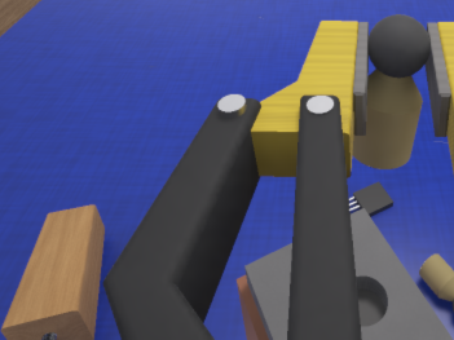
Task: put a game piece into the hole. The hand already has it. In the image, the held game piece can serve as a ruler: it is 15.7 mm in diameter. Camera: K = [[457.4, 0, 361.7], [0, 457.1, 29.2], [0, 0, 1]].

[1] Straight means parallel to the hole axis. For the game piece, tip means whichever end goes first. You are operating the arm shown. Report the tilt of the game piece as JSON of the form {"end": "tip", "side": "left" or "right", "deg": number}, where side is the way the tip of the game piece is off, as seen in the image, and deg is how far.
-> {"end": "tip", "side": "left", "deg": 4}

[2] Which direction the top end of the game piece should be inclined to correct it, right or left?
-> It should be inclined to the left.

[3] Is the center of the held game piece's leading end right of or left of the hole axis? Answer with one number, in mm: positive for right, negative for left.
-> -0.1

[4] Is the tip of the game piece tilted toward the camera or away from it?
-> toward

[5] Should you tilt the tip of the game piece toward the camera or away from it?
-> away

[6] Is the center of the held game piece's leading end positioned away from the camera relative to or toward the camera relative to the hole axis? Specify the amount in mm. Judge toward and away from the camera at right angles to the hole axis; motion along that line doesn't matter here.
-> 0.0 mm

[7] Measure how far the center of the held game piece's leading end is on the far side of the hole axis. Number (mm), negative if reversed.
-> 0.0
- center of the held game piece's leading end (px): x=379, y=149
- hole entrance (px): x=363, y=300
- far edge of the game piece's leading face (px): x=380, y=131
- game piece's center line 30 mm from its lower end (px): x=399, y=39
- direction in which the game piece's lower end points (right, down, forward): [-0.14, 0.91, 0.39]
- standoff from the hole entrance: 71.2 mm
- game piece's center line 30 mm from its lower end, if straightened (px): x=389, y=49
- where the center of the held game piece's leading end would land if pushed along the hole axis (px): x=363, y=299
